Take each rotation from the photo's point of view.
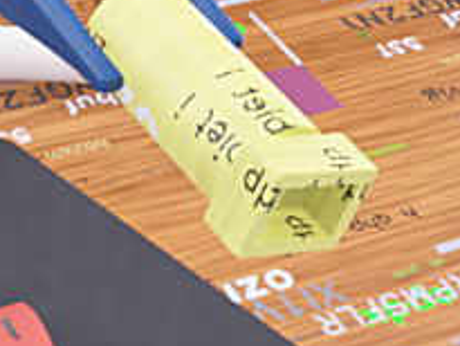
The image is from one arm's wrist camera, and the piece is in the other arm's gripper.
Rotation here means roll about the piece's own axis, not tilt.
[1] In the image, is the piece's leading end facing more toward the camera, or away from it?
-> toward

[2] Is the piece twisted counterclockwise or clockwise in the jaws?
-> clockwise

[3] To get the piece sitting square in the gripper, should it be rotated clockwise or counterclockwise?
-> counterclockwise
